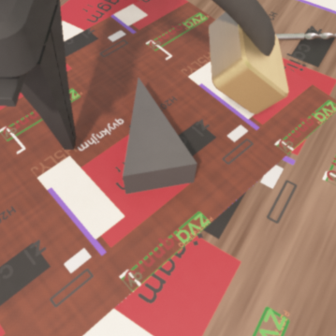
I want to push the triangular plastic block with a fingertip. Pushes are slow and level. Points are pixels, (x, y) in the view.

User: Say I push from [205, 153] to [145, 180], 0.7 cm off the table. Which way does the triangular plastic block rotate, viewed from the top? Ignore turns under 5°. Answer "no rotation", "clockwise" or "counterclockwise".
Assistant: clockwise
